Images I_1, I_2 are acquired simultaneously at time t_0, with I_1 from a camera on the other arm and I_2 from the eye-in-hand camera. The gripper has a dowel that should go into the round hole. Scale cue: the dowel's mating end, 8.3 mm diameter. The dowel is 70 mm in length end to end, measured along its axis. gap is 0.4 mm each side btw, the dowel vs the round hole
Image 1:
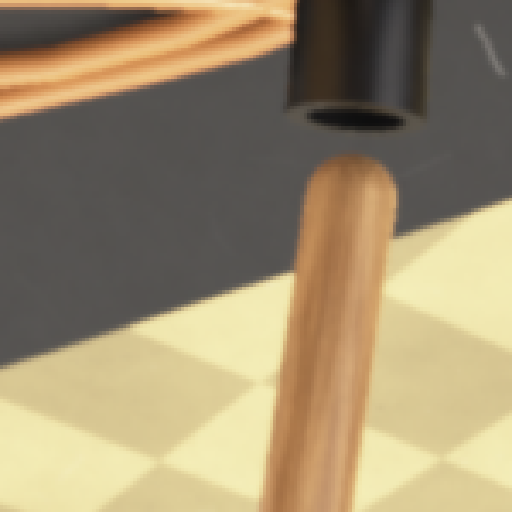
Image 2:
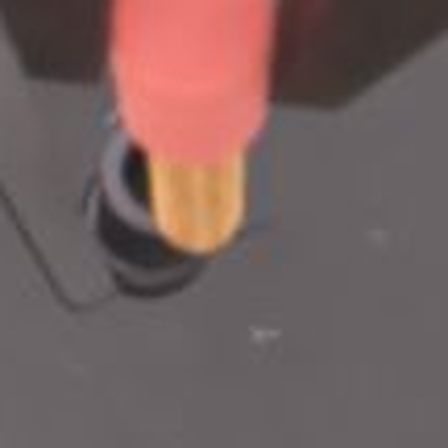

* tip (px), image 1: [357, 156]
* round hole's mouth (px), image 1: [355, 119]
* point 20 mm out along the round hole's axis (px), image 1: [339, 341]
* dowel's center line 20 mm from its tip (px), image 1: [326, 368]
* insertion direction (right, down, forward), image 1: [0.06, -0.97, 0.24]
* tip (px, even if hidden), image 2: [198, 218]
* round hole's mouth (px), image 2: [164, 171]
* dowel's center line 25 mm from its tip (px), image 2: [196, 159]
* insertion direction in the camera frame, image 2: [-0.12, 0.15, 0.98]
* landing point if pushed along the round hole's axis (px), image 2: [197, 222]
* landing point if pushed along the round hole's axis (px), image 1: [358, 134]

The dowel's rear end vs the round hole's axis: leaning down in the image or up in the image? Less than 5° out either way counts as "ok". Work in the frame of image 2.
ok

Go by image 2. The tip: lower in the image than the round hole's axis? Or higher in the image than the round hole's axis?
lower

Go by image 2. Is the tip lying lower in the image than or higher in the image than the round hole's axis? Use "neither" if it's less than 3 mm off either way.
lower

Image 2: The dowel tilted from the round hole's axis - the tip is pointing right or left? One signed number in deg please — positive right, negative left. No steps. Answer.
+5

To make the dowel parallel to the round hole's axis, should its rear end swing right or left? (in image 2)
right
